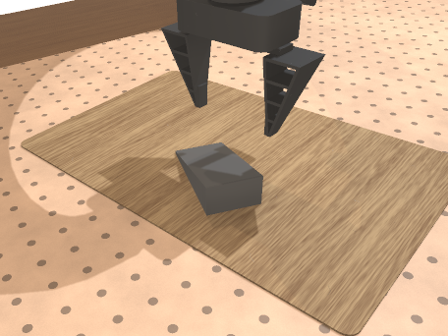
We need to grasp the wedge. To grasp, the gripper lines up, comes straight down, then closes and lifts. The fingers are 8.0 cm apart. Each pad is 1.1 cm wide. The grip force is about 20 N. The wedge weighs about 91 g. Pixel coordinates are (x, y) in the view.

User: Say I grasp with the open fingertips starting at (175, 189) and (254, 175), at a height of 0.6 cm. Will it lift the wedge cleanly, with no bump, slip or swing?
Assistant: Yes
